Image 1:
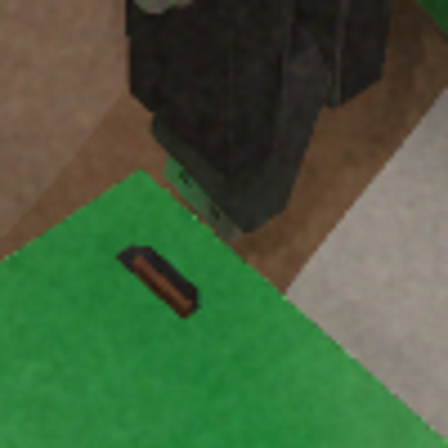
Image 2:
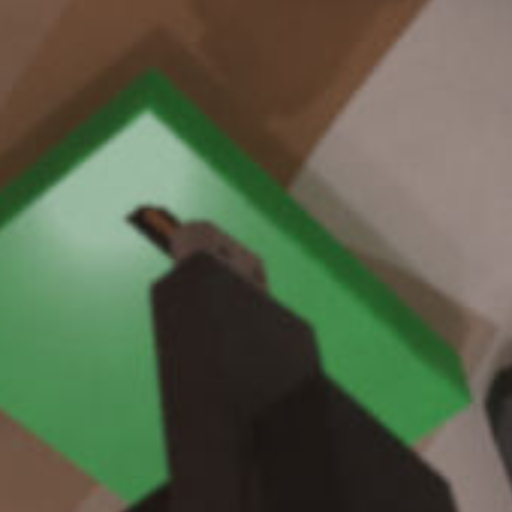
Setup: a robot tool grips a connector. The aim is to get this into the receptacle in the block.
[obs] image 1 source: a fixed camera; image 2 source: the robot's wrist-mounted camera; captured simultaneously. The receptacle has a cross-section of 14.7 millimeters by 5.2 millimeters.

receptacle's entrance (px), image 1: [162, 278]
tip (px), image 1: [206, 202]
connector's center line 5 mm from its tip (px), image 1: [212, 184]
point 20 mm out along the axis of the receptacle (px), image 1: [164, 187]
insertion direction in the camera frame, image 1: [0.02, 0.73, 0.69]
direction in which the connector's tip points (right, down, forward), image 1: [-0.10, 0.61, 0.78]
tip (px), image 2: [223, 249]
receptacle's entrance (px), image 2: [176, 241]
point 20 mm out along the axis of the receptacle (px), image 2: [170, 349]
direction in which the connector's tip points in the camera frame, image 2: [-0.19, -0.52, 0.84]
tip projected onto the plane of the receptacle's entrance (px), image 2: [223, 202]
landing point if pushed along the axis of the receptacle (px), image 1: [204, 246]
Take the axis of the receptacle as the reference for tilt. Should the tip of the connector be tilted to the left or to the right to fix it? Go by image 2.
The tip should be tilted to the right.
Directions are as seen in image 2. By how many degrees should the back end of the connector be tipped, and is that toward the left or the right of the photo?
7.9°, toward the left.
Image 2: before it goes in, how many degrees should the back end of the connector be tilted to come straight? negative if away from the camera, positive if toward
+8.0°
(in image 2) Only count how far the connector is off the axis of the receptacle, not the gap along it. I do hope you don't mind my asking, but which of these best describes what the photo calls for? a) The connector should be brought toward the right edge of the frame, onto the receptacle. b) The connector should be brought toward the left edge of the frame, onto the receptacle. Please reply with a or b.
b
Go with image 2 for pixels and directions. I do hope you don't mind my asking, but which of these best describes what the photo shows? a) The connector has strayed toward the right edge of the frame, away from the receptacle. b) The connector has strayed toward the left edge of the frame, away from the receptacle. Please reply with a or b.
a
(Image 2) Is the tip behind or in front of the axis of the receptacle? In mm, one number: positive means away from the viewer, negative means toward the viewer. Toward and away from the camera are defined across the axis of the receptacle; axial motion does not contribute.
-6.2
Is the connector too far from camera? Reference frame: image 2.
No
